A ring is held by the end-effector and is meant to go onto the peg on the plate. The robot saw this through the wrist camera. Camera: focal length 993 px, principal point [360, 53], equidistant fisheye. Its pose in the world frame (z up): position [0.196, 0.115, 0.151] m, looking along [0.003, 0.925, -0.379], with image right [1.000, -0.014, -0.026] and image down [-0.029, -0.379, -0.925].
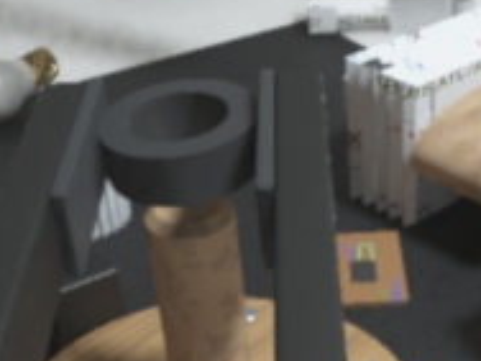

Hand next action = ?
Swing the ring's back end 3° right and 2° away from the camera, pivoting on its lower end. Shift the ring 5.5 mm away from the camera. Then push it straight on.

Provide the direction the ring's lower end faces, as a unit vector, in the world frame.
[0.04, 0.04, -1.00]

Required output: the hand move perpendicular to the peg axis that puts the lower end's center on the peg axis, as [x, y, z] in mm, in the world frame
[-1.6, 5.3, 0.0]

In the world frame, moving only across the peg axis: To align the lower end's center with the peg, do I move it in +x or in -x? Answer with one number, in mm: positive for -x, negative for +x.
1.6

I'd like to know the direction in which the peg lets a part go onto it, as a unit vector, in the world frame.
[0.00, 0.00, -1.00]
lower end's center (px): [186, 164]
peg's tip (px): [188, 205]
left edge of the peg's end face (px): [154, 209]
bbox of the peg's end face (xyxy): [154, 188, 222, 223]
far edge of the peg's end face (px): [186, 188]
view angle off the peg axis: 60°
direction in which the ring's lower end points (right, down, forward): [0.07, 0.90, 0.42]
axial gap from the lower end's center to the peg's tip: 11.4 mm
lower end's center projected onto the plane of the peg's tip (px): [193, 220]
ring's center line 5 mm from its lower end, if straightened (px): [183, 138]
